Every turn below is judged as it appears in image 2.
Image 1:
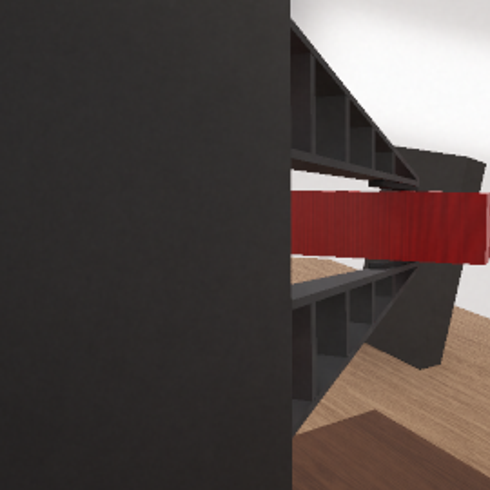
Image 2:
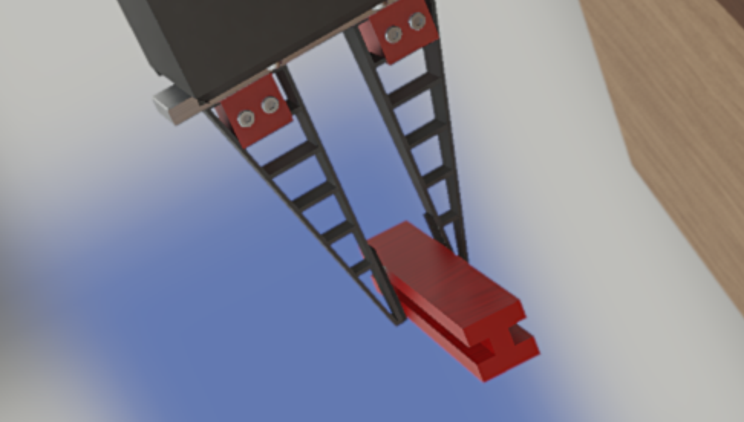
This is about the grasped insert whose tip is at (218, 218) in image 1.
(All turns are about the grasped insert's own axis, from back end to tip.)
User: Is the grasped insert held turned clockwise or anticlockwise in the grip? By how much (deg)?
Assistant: Clockwise, 3°
